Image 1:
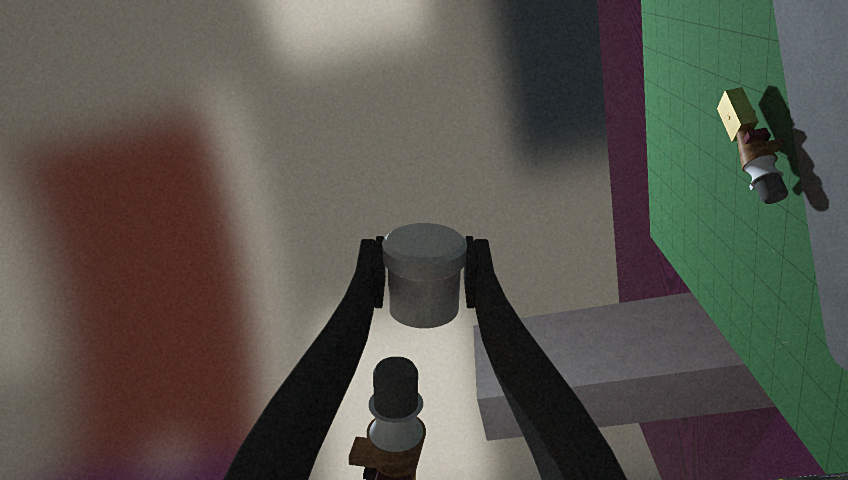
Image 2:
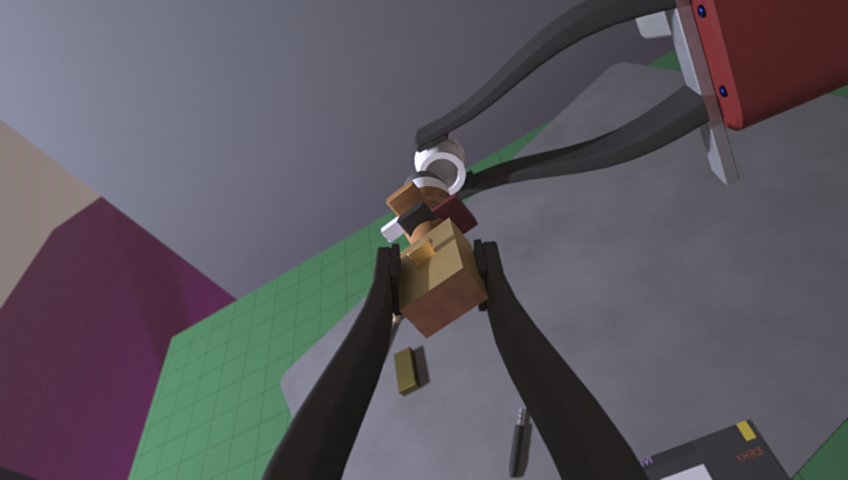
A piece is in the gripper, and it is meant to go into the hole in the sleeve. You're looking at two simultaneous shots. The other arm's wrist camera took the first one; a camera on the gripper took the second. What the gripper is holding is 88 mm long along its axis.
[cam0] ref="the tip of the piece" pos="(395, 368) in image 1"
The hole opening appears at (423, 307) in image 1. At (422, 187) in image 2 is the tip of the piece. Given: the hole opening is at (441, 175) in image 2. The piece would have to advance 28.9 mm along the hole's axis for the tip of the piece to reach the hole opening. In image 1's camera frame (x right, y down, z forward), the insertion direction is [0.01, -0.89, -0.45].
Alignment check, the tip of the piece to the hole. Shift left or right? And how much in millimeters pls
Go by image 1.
Right, 9.3 mm

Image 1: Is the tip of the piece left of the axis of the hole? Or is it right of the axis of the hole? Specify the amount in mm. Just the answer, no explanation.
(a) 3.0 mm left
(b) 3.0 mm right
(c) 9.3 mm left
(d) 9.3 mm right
c

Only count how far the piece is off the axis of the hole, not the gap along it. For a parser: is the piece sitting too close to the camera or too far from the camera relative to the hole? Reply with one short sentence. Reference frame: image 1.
It is too far from the camera.

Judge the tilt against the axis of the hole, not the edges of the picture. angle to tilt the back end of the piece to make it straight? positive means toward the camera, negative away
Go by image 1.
-3.9°

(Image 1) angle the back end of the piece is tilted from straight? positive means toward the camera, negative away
+3.9°
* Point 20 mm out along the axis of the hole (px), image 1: (422, 357)
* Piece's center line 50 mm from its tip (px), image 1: (396, 475)
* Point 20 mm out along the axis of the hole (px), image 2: (443, 191)
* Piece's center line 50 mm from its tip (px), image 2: (432, 240)
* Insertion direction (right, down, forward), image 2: [0.00, -0.47, 0.88]
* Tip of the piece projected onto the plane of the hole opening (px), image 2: (422, 163)
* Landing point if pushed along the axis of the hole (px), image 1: (394, 298)

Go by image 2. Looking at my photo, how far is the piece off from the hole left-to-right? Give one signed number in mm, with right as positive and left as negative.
-8.6 mm

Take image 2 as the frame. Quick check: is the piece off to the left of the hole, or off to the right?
It's off to the left.

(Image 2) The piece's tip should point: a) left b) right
b
